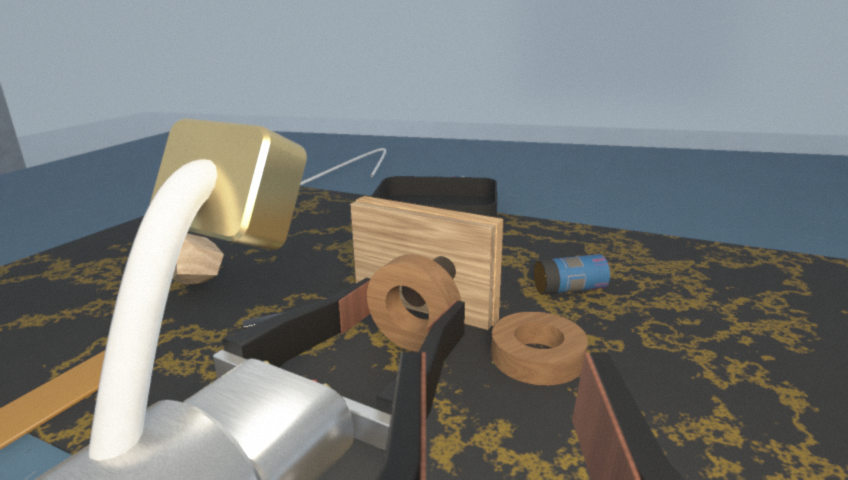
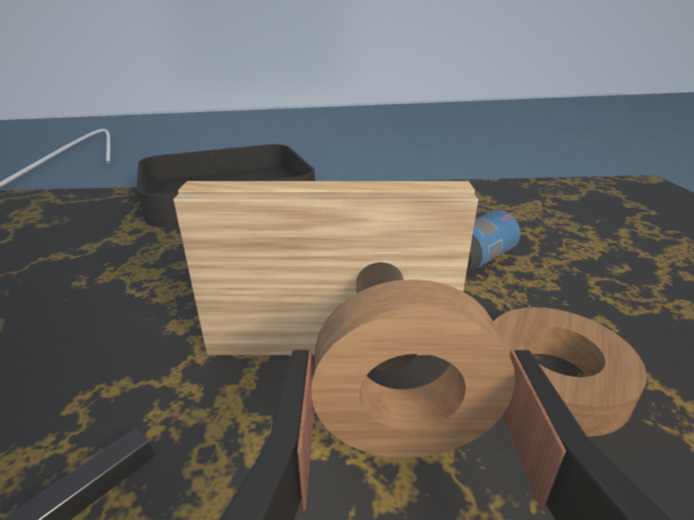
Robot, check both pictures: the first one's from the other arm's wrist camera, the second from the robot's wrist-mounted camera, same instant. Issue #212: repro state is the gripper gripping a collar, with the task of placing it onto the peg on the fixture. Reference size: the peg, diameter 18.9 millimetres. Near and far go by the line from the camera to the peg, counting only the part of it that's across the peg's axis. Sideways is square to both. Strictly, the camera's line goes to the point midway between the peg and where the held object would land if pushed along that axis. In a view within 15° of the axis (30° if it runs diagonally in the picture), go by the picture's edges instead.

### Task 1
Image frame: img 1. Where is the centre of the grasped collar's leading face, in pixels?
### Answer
x=420, y=297

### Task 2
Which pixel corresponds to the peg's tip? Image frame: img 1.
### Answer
x=414, y=292

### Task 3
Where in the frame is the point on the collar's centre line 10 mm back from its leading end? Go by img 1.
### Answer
x=411, y=304

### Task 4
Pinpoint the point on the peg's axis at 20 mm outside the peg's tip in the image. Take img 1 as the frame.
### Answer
x=397, y=307

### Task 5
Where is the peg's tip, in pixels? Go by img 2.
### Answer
x=388, y=348

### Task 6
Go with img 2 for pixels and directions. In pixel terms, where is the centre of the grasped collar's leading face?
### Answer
x=405, y=355

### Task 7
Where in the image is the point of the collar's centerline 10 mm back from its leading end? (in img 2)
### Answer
x=409, y=379

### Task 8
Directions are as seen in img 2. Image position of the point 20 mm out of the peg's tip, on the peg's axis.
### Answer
x=394, y=398

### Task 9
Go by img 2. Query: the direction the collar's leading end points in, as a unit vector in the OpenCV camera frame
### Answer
[0.00, -0.50, 0.87]

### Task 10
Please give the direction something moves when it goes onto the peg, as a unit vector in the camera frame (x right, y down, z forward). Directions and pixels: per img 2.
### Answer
[0.00, -0.49, 0.87]

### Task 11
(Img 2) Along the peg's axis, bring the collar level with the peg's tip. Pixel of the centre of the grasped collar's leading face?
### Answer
x=404, y=350

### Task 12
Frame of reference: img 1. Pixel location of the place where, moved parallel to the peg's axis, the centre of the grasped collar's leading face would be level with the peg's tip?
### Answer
x=421, y=296

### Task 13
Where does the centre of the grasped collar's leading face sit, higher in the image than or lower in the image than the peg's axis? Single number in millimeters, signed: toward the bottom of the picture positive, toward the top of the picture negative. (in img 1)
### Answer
4.3

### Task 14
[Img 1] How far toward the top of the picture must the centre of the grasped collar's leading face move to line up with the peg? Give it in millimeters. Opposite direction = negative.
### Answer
4.3

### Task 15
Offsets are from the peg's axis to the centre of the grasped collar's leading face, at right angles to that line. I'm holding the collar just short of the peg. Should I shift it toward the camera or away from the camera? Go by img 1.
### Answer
I should shift it away from the camera.

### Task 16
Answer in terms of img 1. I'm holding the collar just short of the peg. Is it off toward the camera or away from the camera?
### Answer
It's off toward the camera.
